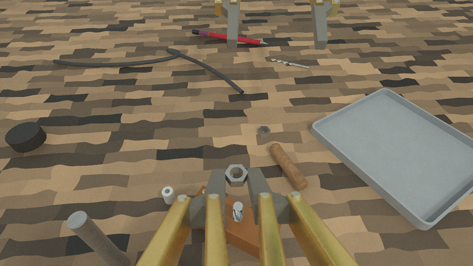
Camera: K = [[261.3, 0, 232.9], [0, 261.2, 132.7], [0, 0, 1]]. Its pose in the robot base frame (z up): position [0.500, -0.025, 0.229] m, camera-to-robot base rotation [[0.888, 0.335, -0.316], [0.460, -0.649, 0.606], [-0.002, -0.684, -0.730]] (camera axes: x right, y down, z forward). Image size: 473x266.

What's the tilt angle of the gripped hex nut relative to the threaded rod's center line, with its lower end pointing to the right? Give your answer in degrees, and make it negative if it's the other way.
-0.1
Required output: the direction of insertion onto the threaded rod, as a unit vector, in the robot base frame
[0.00, 0.00, -1.00]
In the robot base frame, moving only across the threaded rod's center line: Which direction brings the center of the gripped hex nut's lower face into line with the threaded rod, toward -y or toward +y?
+y
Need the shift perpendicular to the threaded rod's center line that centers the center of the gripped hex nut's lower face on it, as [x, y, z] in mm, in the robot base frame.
[0.6, 2.4, 0.0]
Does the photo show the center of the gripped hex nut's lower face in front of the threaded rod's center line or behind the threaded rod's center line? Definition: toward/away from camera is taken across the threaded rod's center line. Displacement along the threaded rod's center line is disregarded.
in front
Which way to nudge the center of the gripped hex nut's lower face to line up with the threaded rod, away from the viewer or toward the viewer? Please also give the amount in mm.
away, 1.9 mm
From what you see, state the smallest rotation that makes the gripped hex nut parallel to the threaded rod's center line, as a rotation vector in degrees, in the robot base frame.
[0, 0, 0]
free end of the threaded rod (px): (238, 205)
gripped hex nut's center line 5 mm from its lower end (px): (236, 174)
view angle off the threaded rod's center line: 27.6°
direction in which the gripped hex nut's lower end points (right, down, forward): [0.00, 0.68, 0.73]
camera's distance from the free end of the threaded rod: 20.8 cm
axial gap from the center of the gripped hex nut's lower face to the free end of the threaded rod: 40.3 mm
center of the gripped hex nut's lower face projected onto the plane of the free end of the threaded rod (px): (236, 208)
